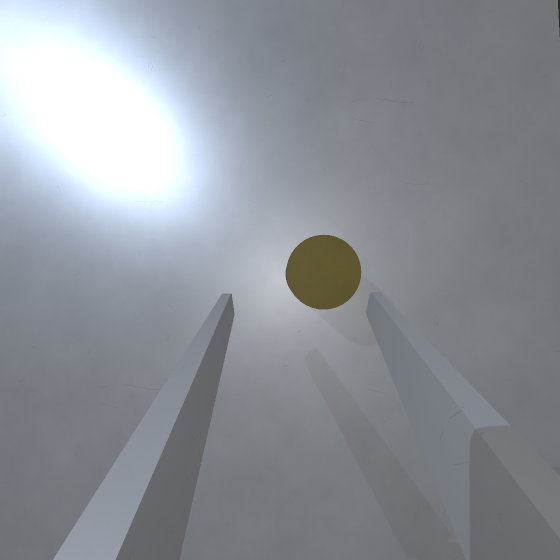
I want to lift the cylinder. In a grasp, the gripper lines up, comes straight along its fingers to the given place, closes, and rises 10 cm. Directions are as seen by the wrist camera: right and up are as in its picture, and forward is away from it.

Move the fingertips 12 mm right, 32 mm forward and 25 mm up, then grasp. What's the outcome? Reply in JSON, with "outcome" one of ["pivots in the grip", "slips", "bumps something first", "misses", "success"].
{"outcome": "success"}

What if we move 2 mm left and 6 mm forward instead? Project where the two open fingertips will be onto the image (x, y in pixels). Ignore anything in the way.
(231, 302) and (360, 301)

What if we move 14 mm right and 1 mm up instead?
(255, 301) and (390, 300)

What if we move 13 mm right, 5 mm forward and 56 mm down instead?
(255, 393) and (385, 393)

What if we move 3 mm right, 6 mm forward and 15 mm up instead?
(239, 277) and (369, 276)
